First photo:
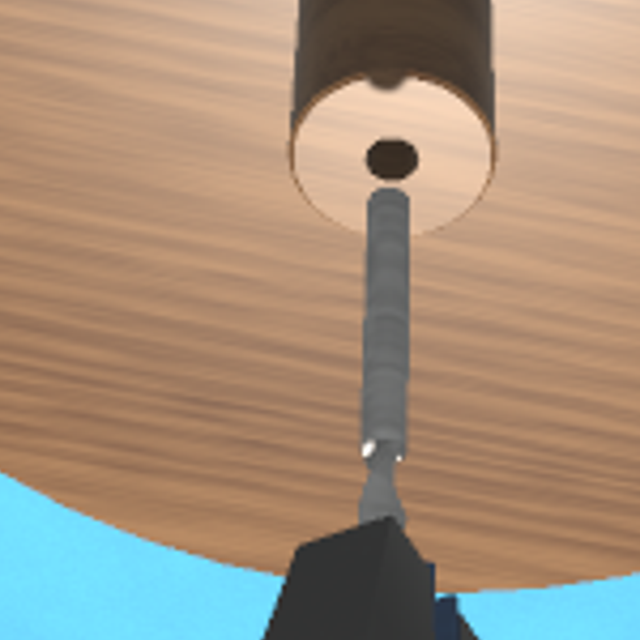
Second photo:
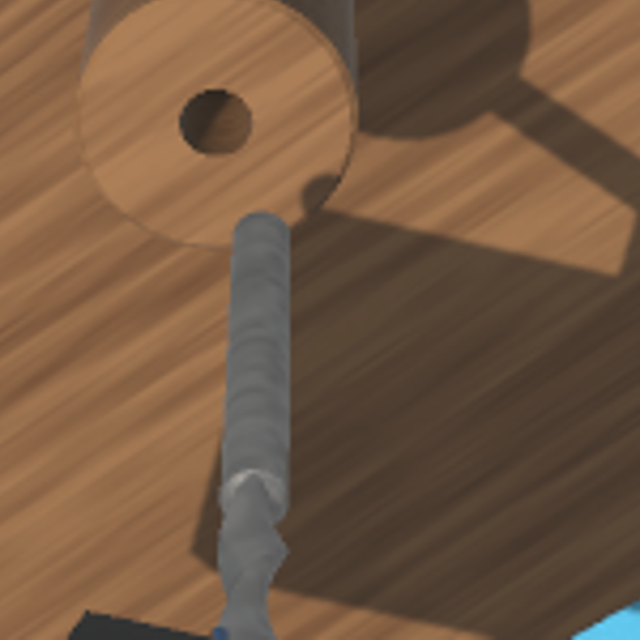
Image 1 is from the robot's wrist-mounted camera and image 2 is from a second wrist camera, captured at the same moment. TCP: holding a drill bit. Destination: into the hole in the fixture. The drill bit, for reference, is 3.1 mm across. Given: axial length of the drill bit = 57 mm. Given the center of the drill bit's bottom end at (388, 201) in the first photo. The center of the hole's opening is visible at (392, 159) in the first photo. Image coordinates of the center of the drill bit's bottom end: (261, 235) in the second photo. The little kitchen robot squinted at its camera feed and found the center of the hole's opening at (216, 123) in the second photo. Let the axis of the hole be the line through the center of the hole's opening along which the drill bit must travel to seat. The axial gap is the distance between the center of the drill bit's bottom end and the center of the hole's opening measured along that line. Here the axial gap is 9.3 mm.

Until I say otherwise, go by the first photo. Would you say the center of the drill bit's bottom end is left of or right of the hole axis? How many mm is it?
0.2 mm left
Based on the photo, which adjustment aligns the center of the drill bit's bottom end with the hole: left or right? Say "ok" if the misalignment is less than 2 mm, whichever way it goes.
ok
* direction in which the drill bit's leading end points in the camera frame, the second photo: [0.00, -0.25, 0.97]
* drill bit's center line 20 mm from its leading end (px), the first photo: (384, 391)
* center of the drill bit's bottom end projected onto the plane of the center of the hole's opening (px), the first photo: (390, 123)
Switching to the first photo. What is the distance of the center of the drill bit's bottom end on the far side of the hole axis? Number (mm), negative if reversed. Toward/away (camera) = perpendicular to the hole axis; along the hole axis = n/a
-3.3
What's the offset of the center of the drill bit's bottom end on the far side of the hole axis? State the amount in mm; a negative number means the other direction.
-3.3
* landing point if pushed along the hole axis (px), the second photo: (263, 156)
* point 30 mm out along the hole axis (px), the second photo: (199, 405)
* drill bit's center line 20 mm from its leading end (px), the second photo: (256, 436)
